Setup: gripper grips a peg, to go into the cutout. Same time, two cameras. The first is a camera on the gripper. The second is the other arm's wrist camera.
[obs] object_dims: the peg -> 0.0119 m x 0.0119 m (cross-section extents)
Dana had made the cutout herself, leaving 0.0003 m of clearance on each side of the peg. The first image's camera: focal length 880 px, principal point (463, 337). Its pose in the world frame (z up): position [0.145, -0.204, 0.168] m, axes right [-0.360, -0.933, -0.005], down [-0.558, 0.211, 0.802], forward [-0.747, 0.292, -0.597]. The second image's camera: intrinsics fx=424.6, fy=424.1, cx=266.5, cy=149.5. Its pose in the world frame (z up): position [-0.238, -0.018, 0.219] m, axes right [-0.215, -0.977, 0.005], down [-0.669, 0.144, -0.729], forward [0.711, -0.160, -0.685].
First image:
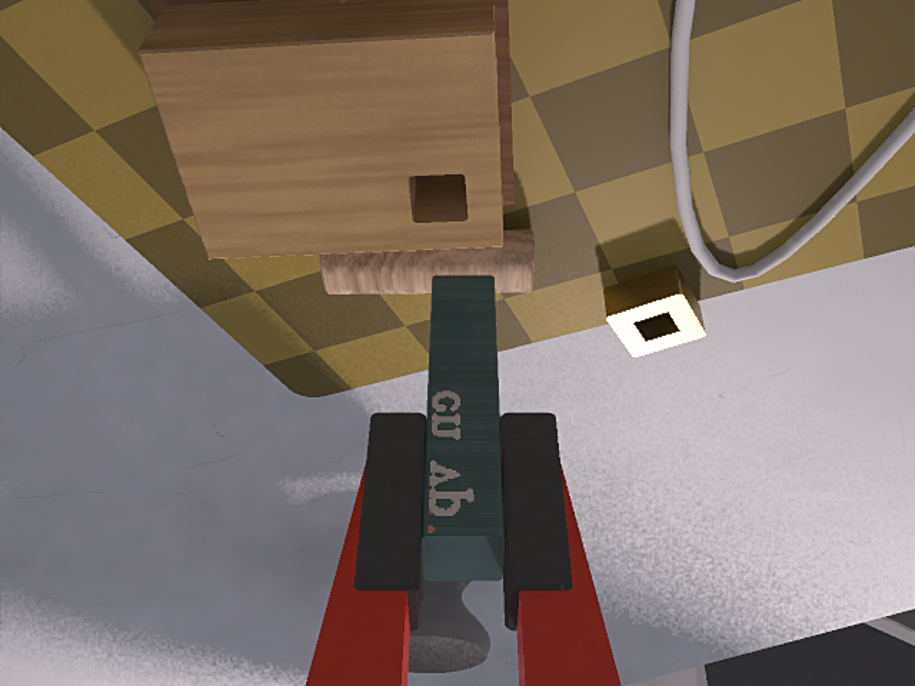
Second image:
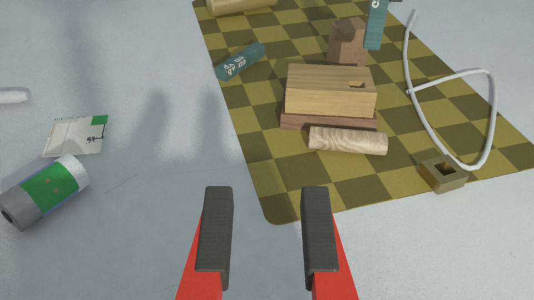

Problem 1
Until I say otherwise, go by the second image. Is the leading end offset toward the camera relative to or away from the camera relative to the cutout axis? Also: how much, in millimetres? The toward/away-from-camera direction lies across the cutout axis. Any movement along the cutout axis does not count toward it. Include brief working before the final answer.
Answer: The second image: leading end at (371, 46), cutout at (357, 84)
The first image: leading end at (463, 298), cutout at (438, 199)
Let g be the gap along the axis, d the offset away from the second image's camera, and s the offset to the right in the second image
s ≈ 6.1 mm
In the second image it looks 28.7 mm out along the axis: 0.91 g + 0.41 d = 28.7
In the first image it looks 18.8 mm out along the axis: 0.57 g - 0.82 d + 0.02 s = 18.8
Solving: g = 31.8 mm, d = -0.7 mm
=> toward, 0.7 mm
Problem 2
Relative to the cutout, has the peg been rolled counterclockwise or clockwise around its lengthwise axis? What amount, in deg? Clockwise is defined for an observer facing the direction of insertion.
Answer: clockwise, 4°
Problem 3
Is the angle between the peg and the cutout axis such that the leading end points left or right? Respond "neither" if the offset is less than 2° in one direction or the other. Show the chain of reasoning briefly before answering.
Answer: Leading end at (371, 46)
30 mm back along its center line: (378, 5)
If it were straight, that would be at (377, 5)
The difference has a component of 0.7 px right
At about 1.45 px/mm, that's 0.7 / 1.45 = 0.5 mm
Its rear end leans asin(0.5 / 30) = 1° that way, so its leading end points left
=> neither
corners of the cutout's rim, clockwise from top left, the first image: (407, 176), (464, 173), (468, 220), (413, 223)
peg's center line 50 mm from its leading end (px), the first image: (463, 513)
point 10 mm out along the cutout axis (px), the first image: (436, 226)
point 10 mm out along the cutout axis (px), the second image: (358, 72)
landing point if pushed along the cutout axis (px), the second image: (364, 85)
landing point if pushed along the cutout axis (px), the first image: (465, 203)
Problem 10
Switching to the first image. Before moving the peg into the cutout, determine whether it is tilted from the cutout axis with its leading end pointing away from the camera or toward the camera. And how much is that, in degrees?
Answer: 0°
